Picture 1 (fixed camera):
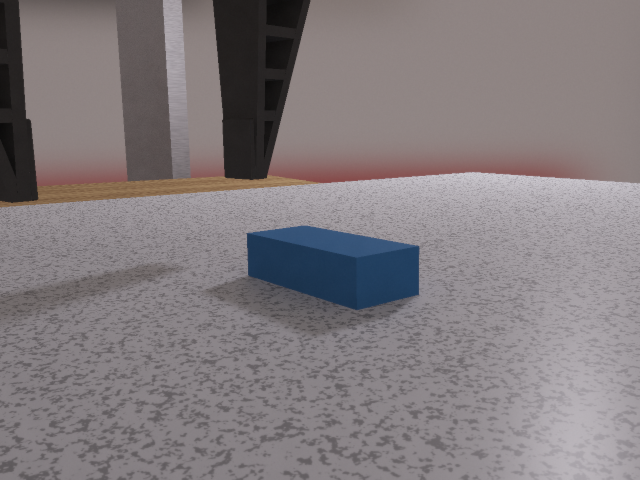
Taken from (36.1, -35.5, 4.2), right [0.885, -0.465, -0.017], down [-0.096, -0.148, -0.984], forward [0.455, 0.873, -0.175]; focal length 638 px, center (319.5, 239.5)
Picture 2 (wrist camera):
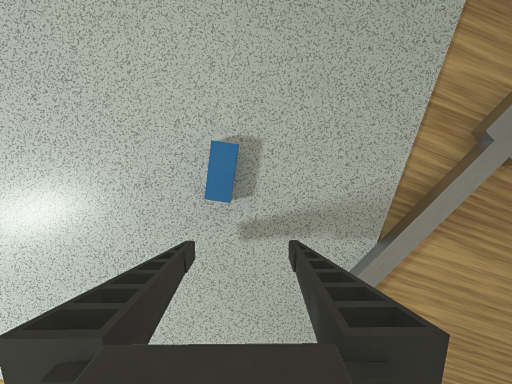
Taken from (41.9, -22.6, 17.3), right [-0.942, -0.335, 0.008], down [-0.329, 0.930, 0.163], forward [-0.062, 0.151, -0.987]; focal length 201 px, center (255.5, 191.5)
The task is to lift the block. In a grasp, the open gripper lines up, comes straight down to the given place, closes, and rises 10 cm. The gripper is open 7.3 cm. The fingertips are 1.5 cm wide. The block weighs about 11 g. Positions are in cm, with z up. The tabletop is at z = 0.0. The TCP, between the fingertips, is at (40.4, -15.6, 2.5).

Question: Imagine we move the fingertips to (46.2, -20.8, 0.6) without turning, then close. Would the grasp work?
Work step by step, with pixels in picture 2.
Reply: Open fingertips: (152, 161) and (241, 161)
Their height above the table: 0.6 cm
Way in: clear.
The fingers overlap it by 0.7 cm from their tips.
Width at the pads: 2.4 cm
Once gripped, the pads press on it head-on.
Weight: about 11 g
Center of mass: (222, 171), 0.9 cm horizontally from the middle of where it's gripped
The pads can hold that.
Answer: Yes.

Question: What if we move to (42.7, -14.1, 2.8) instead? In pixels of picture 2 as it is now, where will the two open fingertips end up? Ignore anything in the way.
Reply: (160, 260) and (255, 259)

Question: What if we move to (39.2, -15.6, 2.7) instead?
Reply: (209, 256) and (304, 255)
